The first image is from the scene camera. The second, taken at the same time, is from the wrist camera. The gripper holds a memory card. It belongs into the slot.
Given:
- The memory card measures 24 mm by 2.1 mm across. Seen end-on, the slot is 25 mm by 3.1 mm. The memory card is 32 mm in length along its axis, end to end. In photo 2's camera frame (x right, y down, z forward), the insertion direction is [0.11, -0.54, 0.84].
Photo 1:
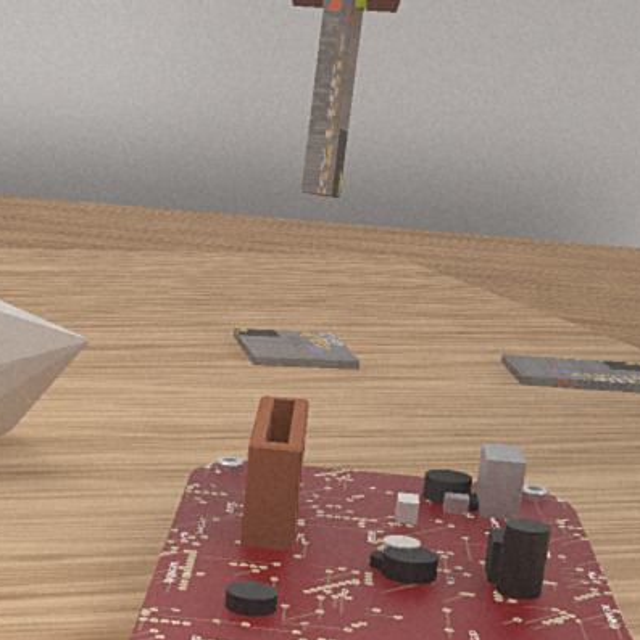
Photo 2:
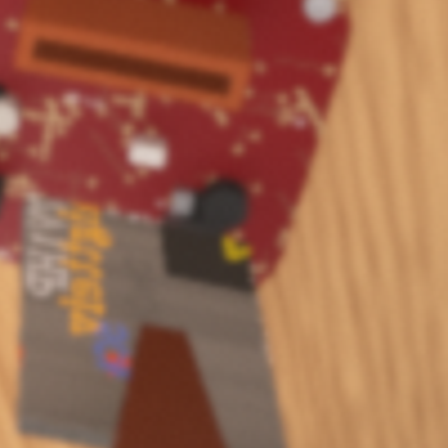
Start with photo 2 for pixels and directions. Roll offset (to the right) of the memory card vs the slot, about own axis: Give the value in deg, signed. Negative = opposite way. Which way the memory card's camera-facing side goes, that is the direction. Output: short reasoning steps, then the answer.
Across its leading end, its midline runs from (25, 200) to (244, 249)
Matched to the slot, that would run from (22, 210) to (248, 239)
So it's rolled about 7° to the right
Final answer: 7

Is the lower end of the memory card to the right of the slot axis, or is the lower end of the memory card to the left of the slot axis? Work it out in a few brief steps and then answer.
Leading end at (137, 225), slot at (132, 67)
Gap along the axis ≈ 30.1 mm
Pushed straight in, it lands at (148, 88)
Its miss has a component of 17.7 px to the right
Scale that way ≈ 8.07 px/mm
Offset = 17.7 / 8.07 = 2.2 mm
Final answer: Right

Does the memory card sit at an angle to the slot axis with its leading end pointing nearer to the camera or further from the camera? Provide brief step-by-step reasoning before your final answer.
Leading end at (137, 225)
10 mm back along its center line: (142, 286)
If it were straight, that would be at (131, 283)
The difference has a component of 2.9 px further from the camera
At about 8.15 px/mm, that's 2.9 / 8.15 = 0.4 mm
Its rear end leans asin(0.4 / 10) = 2° that way, so its leading end points nearer to the camera
Final answer: Nearer

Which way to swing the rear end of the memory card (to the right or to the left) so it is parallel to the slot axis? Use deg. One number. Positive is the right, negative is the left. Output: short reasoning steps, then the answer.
Leading end at (137, 225)
10 mm back along its center line: (142, 286)
If it were straight, that would be at (131, 283)
The difference has a component of 10.9 px to the right
At about 10.24 px/mm, that's 10.9 / 10.24 = 1.1 mm
Its rear end leans asin(1.1 / 10) = 6° that way, so its leading end points to the left
Final answer: -6

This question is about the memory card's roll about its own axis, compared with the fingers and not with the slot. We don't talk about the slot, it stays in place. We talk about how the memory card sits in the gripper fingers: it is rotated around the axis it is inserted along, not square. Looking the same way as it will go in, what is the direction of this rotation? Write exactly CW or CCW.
CW

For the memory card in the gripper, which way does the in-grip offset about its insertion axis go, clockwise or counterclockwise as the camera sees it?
clockwise

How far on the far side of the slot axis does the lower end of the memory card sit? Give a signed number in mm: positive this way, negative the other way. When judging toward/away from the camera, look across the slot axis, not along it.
2.7

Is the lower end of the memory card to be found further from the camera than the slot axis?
Yes
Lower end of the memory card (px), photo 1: (321, 195)
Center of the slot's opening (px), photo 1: (280, 420)
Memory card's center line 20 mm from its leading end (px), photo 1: (341, 36)
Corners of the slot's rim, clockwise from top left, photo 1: (274, 398), (295, 400), (288, 443), (264, 441)
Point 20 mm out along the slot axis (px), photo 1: (294, 273)
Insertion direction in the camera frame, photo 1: [-0.06, 0.94, 0.34]
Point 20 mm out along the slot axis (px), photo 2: (123, 150)
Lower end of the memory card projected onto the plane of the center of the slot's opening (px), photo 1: (299, 417)
